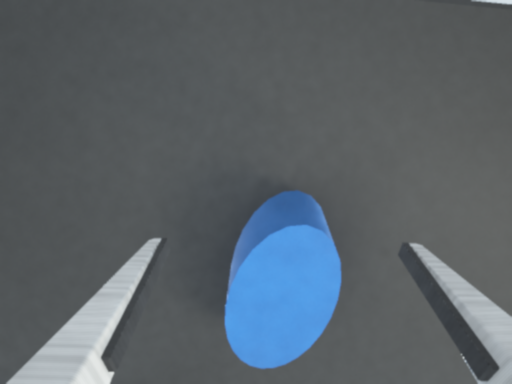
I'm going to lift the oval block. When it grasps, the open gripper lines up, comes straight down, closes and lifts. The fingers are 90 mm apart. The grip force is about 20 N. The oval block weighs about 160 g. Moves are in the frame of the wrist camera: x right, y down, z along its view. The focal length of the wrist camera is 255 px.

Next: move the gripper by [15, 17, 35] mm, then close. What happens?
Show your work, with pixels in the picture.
Open fingertips: [219, 262] and [391, 265]
Their height above the table: 24 mm
Way in: clear.
The fingers overlap it by 7 mm from their tips.
Width at the pads: 52 mm
Once gripped, the pads press on it about 15° from head-on.
Weight: about 160 g
Center of mass: [277, 289], 32 mm horizontally from the middle of where it's gripped
The pads can hold that.
Answer: It's held firmly, and lifts cleanly.
